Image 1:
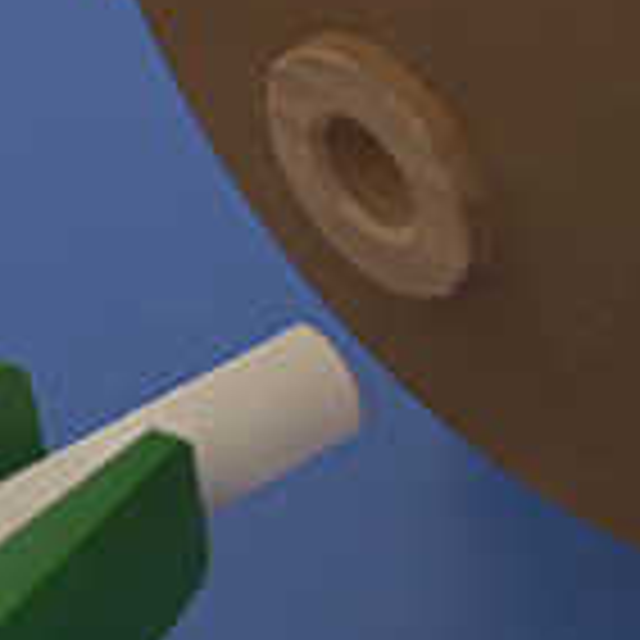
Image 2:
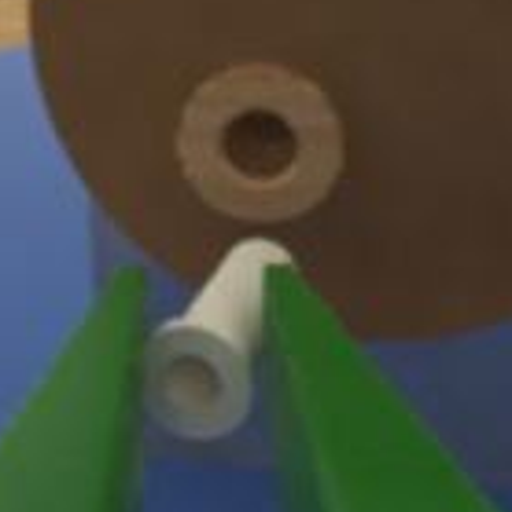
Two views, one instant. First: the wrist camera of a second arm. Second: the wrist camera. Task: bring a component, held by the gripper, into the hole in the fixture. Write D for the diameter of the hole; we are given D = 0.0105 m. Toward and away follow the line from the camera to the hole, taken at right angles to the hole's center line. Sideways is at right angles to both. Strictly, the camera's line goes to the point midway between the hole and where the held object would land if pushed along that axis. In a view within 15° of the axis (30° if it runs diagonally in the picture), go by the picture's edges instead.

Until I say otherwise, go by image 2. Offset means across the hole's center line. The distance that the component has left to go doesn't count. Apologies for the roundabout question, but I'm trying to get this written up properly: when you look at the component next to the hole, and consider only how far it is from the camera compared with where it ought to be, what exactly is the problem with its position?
It's too far from the camera
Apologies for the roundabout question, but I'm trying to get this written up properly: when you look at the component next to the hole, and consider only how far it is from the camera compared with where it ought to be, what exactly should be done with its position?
Move it closer to the camera
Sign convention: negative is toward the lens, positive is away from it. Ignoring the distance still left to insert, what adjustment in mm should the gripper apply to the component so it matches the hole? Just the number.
-14.2
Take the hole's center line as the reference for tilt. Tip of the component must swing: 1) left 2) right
1
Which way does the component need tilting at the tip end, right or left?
Left
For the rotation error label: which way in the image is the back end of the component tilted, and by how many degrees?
Left, 7°
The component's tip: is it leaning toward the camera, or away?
away
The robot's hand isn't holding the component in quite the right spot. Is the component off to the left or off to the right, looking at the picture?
It's off to the right.
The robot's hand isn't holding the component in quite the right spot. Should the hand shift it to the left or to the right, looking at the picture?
It should shift it to the left.
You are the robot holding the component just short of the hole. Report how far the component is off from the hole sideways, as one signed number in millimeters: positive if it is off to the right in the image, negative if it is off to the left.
+5.5 mm
